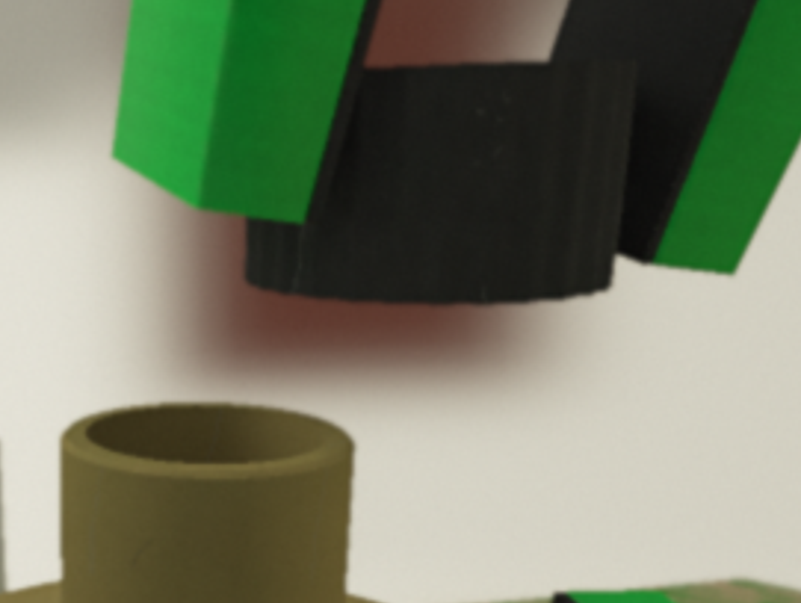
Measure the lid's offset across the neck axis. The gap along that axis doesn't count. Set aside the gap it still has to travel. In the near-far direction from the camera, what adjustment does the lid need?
Move it nearer the camera.
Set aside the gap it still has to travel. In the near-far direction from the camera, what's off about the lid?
It's too far from the camera.
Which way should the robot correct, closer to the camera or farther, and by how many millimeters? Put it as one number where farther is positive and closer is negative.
-10.6 mm
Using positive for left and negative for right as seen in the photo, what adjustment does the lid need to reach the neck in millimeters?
+14.9 mm
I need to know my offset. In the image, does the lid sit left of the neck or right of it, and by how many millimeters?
Right of it, 14.9 mm
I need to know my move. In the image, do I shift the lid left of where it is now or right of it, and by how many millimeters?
Left of it, 14.9 mm
